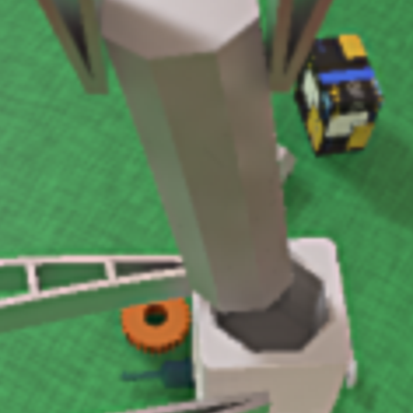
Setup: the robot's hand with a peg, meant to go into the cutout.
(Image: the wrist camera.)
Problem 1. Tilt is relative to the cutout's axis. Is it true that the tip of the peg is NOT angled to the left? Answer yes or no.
yes
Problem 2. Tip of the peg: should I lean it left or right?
Left.
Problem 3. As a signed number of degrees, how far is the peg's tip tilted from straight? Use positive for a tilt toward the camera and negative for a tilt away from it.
-2°
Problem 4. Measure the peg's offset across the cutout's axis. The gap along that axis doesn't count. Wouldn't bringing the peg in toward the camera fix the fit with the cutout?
Yes
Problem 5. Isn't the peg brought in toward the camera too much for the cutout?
No
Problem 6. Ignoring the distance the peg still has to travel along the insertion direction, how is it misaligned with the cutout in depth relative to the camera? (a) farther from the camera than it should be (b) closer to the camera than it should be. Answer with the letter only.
a
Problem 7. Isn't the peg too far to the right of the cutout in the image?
No
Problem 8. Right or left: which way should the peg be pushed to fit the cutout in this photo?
It should be pushed to the right.
